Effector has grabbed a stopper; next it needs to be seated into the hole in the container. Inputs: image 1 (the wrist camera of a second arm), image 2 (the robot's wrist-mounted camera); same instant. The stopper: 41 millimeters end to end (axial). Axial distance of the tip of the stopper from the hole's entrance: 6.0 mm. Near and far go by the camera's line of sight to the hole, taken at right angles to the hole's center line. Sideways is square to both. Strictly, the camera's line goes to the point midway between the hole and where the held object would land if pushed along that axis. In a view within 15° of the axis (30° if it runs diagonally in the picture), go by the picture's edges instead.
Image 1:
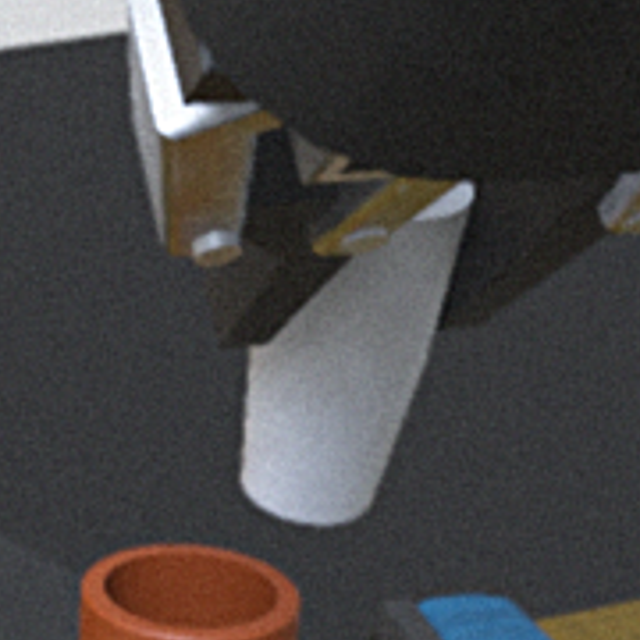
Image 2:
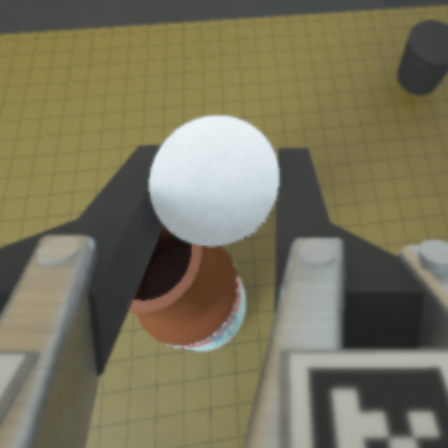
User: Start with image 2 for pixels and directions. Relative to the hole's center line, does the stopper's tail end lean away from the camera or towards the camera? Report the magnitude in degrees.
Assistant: 10 degrees towards

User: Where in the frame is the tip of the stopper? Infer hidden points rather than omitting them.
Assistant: (233, 200)

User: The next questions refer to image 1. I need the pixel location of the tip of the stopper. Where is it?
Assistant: (306, 487)

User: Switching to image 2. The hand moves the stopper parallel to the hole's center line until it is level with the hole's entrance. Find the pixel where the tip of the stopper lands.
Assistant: (235, 207)

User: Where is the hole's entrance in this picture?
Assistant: (149, 255)

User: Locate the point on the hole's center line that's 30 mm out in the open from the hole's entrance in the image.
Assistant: (114, 224)

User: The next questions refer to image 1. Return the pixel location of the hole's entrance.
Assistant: (189, 589)

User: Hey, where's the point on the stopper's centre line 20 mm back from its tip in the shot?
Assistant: (337, 346)

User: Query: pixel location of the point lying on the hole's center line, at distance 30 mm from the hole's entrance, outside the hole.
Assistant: (207, 345)

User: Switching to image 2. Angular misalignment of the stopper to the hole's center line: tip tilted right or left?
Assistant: Right

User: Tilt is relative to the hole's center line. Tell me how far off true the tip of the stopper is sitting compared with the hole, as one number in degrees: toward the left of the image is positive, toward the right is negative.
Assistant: -6°

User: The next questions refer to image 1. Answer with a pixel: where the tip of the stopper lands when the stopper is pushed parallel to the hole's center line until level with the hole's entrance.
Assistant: (301, 531)

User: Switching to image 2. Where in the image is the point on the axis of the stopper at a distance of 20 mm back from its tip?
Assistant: (226, 192)
